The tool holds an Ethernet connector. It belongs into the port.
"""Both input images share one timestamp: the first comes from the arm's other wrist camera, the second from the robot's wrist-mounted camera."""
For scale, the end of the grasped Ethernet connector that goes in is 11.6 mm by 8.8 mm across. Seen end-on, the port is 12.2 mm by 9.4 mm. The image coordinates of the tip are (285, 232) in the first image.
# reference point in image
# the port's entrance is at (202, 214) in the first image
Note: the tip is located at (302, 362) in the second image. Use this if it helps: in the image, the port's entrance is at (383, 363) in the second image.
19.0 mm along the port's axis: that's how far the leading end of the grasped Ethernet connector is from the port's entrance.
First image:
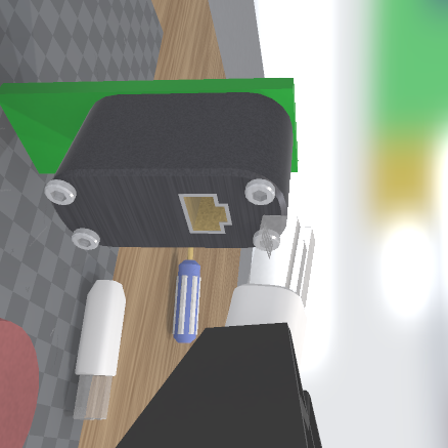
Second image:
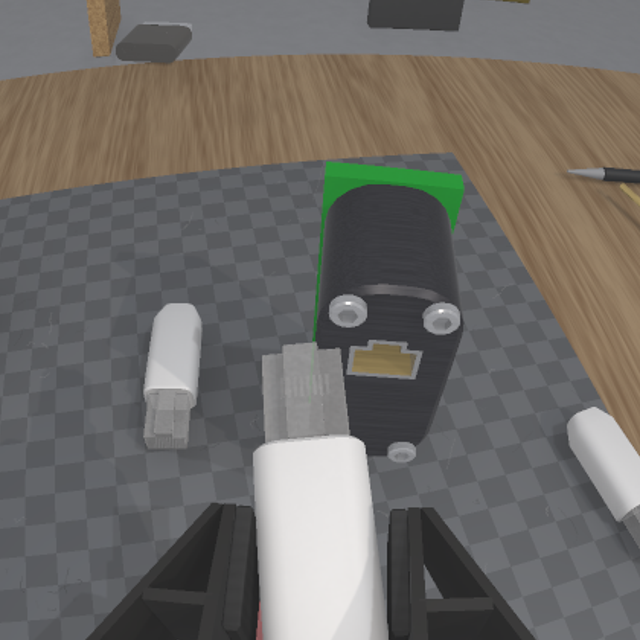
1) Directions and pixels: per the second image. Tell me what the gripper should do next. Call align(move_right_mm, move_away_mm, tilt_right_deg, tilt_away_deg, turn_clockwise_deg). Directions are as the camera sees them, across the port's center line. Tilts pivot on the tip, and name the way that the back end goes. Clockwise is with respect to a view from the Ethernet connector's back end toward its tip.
align(14.0, 23.4, -7, -7, 6)
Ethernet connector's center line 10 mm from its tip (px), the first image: (276, 278)
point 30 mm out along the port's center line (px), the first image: (177, 322)
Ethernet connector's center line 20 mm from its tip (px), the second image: (312, 486)
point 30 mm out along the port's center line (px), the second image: (384, 499)
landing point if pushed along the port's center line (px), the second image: (310, 275)
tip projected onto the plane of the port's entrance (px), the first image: (290, 166)
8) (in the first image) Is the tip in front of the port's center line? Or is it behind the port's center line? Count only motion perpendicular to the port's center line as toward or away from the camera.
in front
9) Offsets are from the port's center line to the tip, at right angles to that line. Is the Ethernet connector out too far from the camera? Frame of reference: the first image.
No
